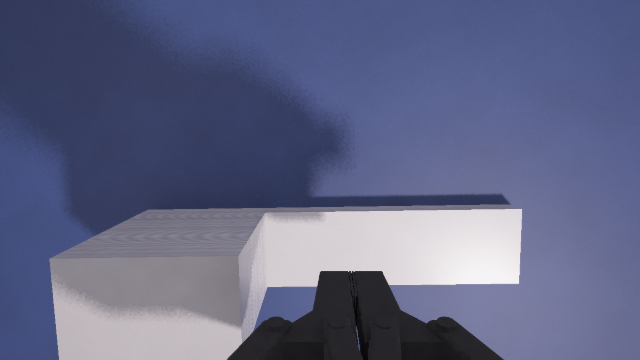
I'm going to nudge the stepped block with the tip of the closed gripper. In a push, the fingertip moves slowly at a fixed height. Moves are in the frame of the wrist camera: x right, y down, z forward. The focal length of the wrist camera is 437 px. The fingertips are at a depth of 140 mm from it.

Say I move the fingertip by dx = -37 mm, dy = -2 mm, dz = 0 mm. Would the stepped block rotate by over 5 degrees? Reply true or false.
false

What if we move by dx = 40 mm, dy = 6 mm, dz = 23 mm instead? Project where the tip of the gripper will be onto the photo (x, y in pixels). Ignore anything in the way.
(454, 286)

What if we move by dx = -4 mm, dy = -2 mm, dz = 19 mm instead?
(335, 268)

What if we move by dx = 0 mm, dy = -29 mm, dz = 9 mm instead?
(349, 195)

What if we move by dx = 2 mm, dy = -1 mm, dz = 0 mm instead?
(356, 284)

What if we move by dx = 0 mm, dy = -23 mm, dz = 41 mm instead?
(343, 207)

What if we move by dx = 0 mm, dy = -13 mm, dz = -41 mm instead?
(363, 273)

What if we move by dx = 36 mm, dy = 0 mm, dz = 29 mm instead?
(437, 267)
